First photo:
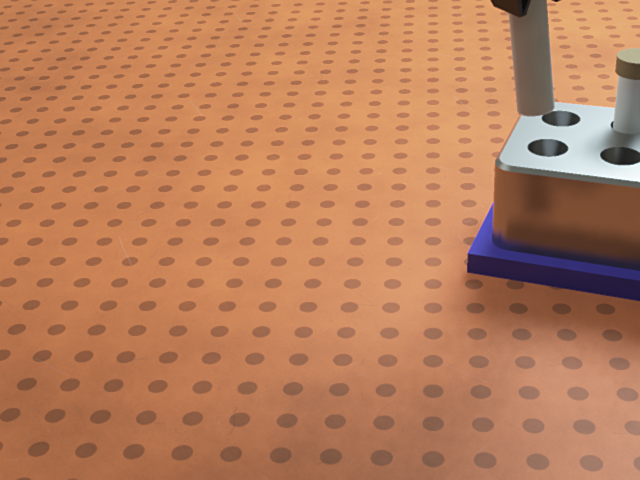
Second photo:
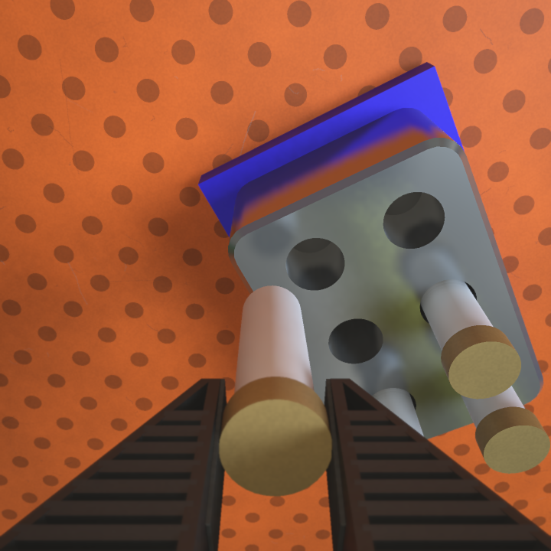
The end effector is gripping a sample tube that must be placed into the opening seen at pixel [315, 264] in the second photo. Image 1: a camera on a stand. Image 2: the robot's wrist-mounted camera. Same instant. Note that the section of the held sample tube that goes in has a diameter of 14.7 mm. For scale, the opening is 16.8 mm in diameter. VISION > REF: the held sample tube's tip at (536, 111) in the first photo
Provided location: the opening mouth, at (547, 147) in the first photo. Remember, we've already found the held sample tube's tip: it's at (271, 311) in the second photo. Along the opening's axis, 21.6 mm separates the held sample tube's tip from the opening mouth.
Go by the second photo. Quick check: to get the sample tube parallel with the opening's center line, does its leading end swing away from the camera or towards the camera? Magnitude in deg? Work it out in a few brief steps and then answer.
If it were straight, the sample tube would be seen about 32° from end-on
It's seen about 22° from end-on
Its rear end leans 32 - 22 = 10° towards the camera, so its leading end points away from the camera
Answer: towards, 10 degrees
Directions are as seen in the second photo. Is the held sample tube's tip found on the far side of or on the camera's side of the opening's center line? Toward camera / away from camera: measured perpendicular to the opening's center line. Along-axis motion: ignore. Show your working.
The second photo: leading end at (271, 311), opening at (315, 264)
The first photo: leading end at (536, 111), opening at (547, 147)
Let g be the gap along the axis, d the offset away from the second photo's camera, and s the offset to the right in the second photo
s ≈ -12.6 mm
In the second photo it looks 10.0 mm out along the axis: 0.46 g + 0.88 d + 0.08 s = 10.0
In the first photo it looks 14.3 mm out along the axis: 0.9 g - 0.23 d + 0.38 s = 14.3
Solving: g = 21.5 mm, d = 1.3 mm
Answer: far side
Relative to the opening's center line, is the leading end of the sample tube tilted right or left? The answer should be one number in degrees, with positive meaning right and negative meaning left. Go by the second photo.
-1
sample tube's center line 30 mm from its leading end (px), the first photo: (529, 36)
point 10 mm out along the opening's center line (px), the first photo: (549, 125)
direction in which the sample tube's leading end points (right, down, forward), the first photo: [0.17, 0.90, 0.40]
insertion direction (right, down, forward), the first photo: [0.06, 0.85, 0.52]
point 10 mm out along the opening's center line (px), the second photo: (317, 281)
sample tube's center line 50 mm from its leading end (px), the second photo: (275, 423)
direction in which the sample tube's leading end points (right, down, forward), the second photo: [-0.02, -0.31, 0.95]
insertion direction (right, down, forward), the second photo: [-0.01, -0.47, 0.88]
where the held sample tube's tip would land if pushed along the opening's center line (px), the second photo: (271, 271)
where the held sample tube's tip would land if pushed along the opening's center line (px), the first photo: (533, 159)
